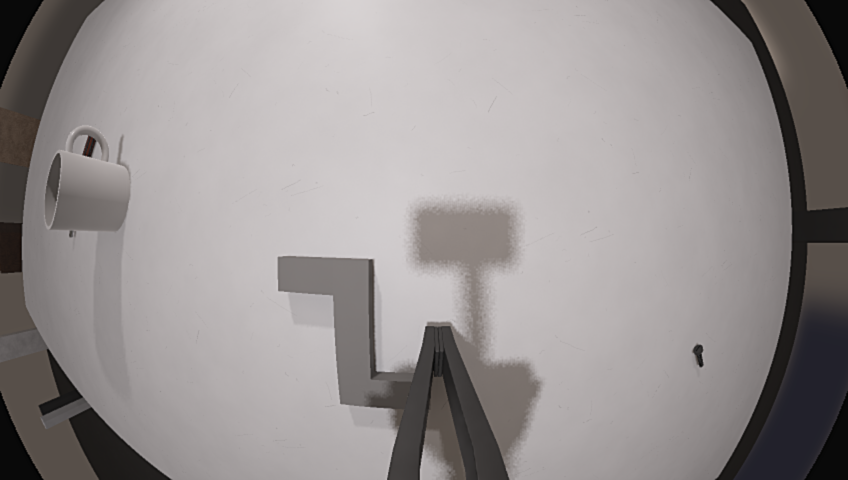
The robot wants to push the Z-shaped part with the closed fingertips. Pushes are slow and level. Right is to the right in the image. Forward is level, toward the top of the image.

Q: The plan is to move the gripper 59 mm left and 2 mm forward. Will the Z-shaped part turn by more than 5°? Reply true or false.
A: false
